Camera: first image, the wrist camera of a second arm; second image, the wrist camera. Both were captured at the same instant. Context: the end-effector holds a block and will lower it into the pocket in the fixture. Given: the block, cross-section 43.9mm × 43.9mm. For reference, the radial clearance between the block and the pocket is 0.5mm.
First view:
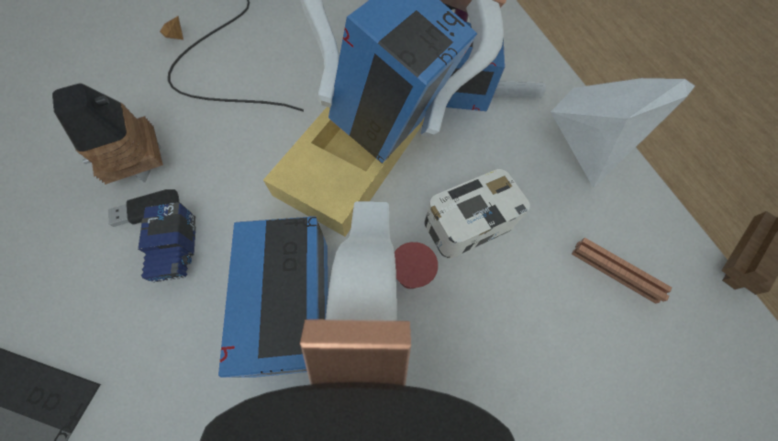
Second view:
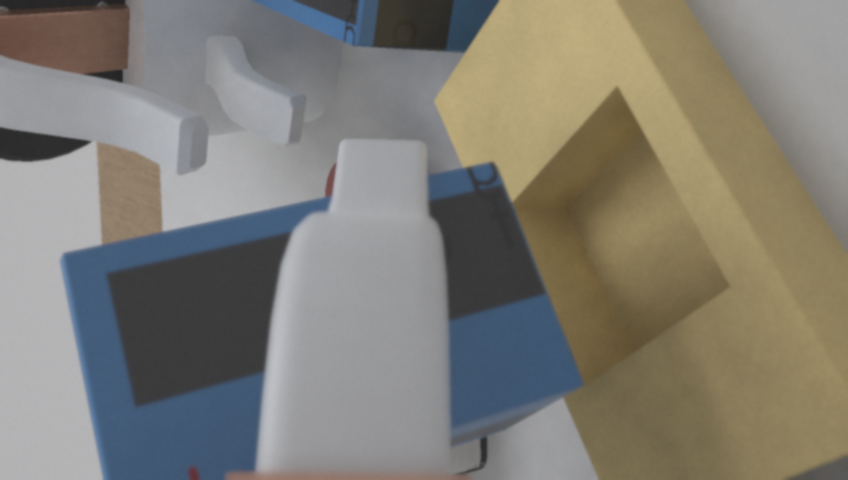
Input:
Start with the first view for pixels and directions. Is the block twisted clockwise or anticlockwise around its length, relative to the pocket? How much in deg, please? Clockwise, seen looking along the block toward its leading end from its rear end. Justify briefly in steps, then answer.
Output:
Across its leading end, its midline runs from (351, 99) to (401, 141)
Matched to the pocket, that would run from (349, 101) to (403, 139)
So it's rolled about 7° clockwise
=> 7° clockwise

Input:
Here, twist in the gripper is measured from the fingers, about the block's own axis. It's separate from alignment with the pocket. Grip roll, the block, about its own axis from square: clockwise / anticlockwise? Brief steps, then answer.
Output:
Across its leading end, its midline runs from (351, 99) to (401, 141)
Square in the fingers, that would run from (344, 111) to (406, 129)
So it's rolled about 29° clockwise
=> clockwise

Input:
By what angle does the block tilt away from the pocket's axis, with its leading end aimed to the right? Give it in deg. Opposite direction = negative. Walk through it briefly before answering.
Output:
Leading end at (376, 120)
50 mm back along its center line: (398, 66)
If it were straight, that would be at (375, 54)
The difference has a component of 22.3 px to the right
At about 1.94 px/mm, that's 22.3 / 1.94 = 11.5 mm
Its rear end leans asin(11.5 / 50) = 13° that way, so its leading end points to the left
=> -13

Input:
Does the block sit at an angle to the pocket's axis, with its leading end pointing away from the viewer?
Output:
yes

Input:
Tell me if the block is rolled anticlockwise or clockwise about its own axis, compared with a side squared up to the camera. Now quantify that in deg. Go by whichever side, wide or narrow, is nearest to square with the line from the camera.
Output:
19° clockwise

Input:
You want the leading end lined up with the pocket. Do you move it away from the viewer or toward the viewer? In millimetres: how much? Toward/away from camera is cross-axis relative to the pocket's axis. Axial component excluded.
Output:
4.3 mm away

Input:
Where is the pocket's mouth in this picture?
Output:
(355, 134)

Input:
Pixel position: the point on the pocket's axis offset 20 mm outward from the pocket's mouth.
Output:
(353, 114)

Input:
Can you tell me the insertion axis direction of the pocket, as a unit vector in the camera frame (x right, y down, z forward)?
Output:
[-0.03, 0.42, 0.91]

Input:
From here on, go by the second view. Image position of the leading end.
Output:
(502, 305)

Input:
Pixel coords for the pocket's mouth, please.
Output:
(598, 243)

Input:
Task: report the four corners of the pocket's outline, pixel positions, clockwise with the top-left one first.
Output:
(617, 85), (730, 286), (582, 388), (503, 212)

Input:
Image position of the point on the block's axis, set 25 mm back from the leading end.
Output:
(387, 337)

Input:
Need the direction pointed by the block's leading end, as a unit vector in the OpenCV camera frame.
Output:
[0.92, -0.22, 0.31]

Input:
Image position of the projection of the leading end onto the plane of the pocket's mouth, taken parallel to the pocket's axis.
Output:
(569, 295)

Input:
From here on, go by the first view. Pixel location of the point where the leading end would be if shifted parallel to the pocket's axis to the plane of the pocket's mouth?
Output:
(376, 138)

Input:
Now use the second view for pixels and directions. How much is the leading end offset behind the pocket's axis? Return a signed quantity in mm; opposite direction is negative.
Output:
11.0

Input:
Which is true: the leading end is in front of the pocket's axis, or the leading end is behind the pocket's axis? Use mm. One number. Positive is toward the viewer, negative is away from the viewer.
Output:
-11.0
